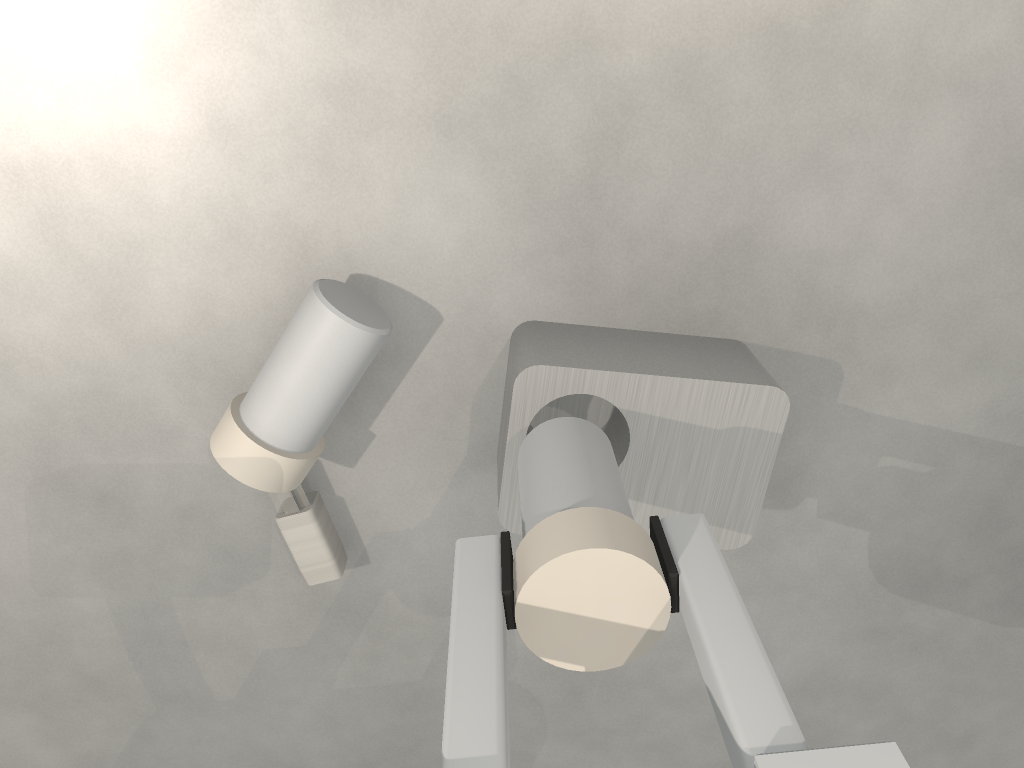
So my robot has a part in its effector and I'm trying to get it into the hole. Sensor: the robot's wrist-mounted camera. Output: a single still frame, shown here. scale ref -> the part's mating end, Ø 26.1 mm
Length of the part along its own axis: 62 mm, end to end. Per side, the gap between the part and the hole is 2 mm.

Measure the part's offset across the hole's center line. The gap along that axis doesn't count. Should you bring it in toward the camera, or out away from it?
Out away from it

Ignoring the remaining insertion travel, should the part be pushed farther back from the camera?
Yes.

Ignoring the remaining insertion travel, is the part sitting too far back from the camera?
No.

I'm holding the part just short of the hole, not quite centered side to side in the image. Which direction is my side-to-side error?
Leftward.

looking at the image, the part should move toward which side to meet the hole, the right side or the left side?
the right side
